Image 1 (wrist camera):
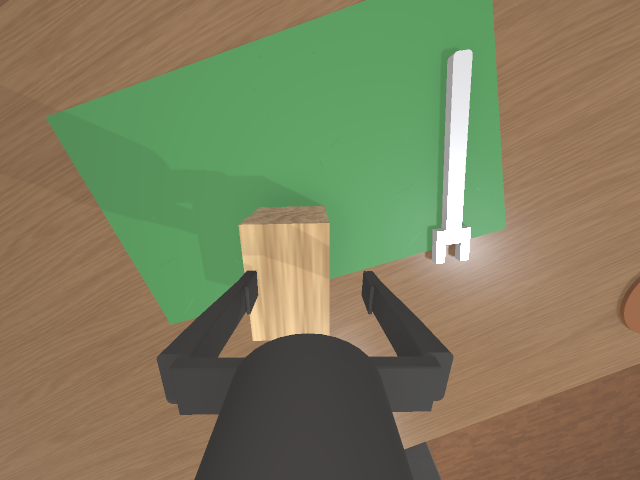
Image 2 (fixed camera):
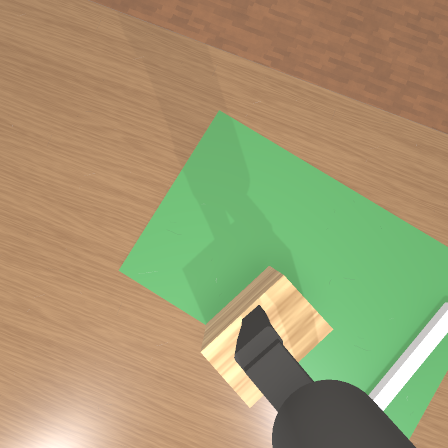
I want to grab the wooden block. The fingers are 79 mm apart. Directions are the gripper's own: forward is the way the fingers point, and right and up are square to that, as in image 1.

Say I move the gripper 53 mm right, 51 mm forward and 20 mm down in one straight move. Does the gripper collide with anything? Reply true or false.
true

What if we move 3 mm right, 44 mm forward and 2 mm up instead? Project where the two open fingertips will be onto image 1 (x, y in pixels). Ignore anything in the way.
[271, 258] and [356, 258]

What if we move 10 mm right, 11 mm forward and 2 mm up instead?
[273, 273] and [372, 274]

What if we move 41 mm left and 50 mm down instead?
[210, 337] and [308, 337]

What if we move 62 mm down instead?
[262, 349] and [356, 349]

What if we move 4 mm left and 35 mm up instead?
[249, 238] and [360, 239]

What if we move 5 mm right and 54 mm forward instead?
[275, 256] and [356, 256]

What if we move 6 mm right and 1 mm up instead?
[265, 281] and [370, 282]
